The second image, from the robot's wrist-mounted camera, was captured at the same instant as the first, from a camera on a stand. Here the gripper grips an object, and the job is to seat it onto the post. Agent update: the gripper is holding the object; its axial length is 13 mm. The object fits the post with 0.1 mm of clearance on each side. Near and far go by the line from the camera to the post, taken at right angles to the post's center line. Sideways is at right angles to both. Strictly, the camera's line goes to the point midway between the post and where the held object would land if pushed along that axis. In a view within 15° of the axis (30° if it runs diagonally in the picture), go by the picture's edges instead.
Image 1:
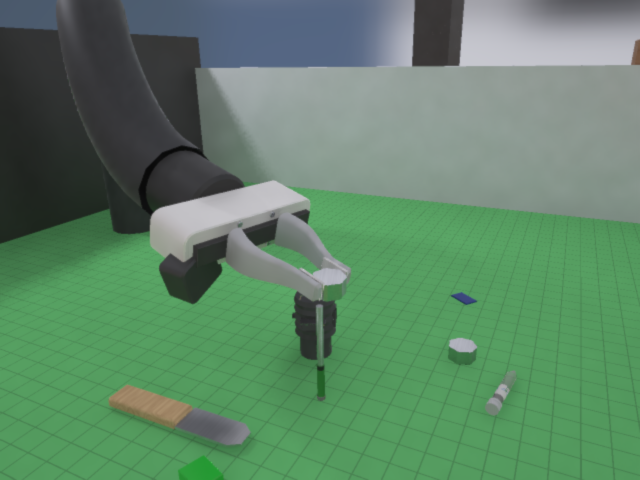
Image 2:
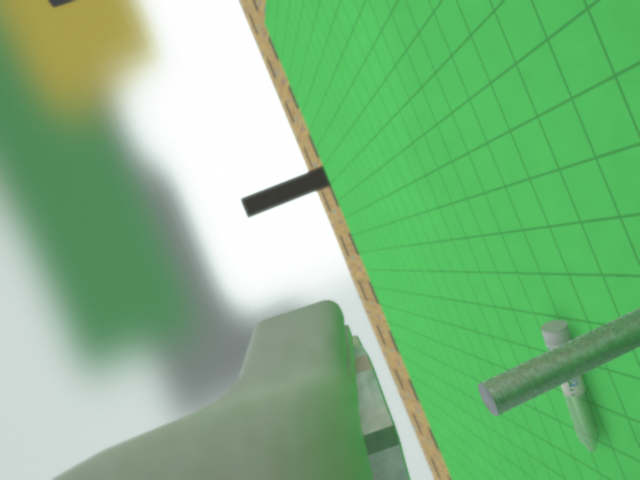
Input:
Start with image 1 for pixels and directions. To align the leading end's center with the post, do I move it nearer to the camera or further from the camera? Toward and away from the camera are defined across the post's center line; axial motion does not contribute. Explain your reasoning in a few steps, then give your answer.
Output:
Image 1: leading end at (329,292), post at (319,305)
Image 2: leading end at (382,409), post at (487,399)
Let g be the gap along the axis, d the offset away from image 1's camera, and s the offset to the right in image 1
s ≈ 7.1 mm
In image 1 it looks 9.5 mm out along the axis: 0.89 g + 0.46 d = 9.5
In image 2 it looks -5.5 mm across the axis (down is positive): 1.0 d + 0.07 s = -5.5
Solving: g = 13.8 mm, d = -6.0 mm
Answer: further

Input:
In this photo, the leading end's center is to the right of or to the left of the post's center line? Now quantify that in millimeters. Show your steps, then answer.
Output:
Leading end at (329,292), post at (319,305)
Gap along the axis ≈ 13.8 mm
Pushed straight on, it lands at (329,309)
Its miss has a component of 9.7 px to the right
Scale that way ≈ 1.36 px/mm
Offset = 9.7 / 1.36 = 7.1 mm
Answer: 7.1 mm right

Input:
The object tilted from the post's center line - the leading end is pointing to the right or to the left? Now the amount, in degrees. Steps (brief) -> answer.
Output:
Leading end at (329,292)
10 mm back along its center line: (329,280)
If it were straight, that would be at (328,279)
The difference has a component of 0.4 px to the right
At about 1.41 px/mm, that's 0.4 / 1.41 = 0.3 mm
Its back end leans asin(0.3 / 10) = 2° that way, so its leading end points to the left
Answer: 2° left

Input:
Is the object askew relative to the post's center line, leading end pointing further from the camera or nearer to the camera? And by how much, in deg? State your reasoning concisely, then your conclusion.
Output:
Leading end at (329,292)
10 mm back along its center line: (329,280)
If it were straight, that would be at (328,279)
The difference has a component of 0.6 px nearer to the camera
At about 0.58 px/mm, that's 0.6 / 0.58 = 1.0 mm
Its back end leans asin(1.0 / 10) = 6° that way, so its leading end points further from the camera
Answer: 6° further
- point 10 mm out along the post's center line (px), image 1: (319,293)
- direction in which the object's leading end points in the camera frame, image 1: [-0.02, 0.90, 0.44]
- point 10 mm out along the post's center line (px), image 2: (427,428)
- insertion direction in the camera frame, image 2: [0.92, -0.38, 0.14]
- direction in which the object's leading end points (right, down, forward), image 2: [0.95, -0.31, 0.07]
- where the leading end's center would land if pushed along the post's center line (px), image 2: (458,373)
